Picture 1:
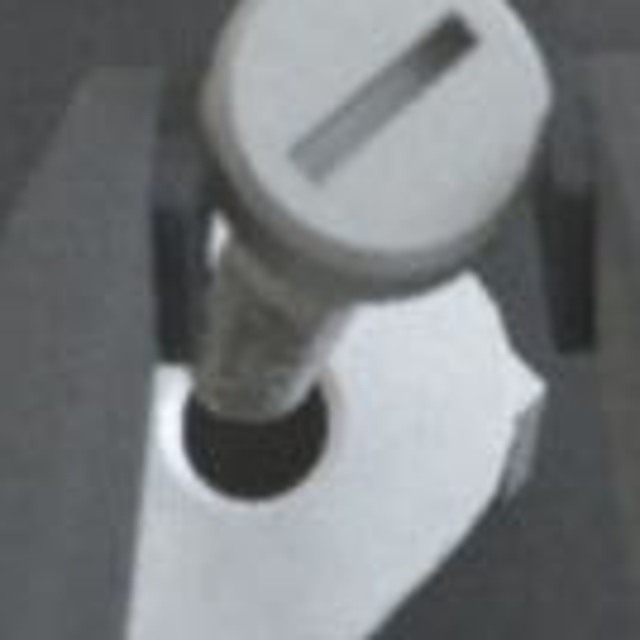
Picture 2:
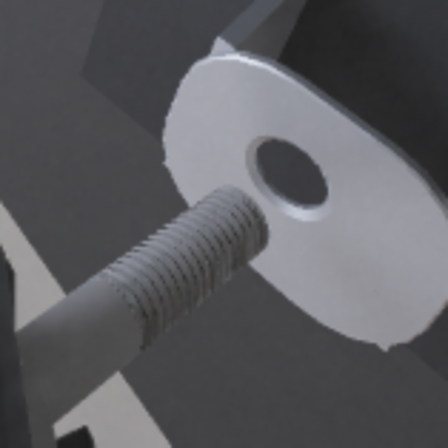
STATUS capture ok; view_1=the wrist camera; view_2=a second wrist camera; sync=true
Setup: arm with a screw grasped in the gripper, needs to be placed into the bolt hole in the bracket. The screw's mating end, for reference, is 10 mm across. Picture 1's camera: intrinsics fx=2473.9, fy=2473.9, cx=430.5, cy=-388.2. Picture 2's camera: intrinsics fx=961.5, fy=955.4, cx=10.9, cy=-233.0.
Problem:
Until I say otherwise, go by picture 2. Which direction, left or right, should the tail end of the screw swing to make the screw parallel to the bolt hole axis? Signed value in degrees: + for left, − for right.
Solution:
-9
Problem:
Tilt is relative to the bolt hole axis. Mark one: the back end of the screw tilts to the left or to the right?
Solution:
left
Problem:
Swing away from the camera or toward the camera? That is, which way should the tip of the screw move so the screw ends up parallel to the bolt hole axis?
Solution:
toward
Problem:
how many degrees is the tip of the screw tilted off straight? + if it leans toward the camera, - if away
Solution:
-7°
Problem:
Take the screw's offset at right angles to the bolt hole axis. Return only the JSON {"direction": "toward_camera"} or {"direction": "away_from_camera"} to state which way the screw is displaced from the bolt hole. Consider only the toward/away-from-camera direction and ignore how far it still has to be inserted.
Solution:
{"direction": "away_from_camera"}
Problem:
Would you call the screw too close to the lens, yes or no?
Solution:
No
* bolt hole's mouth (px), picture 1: (253, 420)
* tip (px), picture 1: (248, 354)
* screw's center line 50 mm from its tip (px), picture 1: (377, 111)
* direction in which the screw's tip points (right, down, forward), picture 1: [-0.20, 0.52, 0.83]
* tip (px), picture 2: (240, 218)
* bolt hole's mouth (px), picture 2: (287, 178)
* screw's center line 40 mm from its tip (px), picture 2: (34, 377)
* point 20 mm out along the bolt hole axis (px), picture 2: (215, 269)
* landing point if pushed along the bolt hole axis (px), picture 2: (274, 177)
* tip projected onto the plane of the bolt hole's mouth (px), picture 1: (255, 389)
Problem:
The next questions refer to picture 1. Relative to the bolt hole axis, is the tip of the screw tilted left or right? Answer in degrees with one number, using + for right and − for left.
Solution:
-11
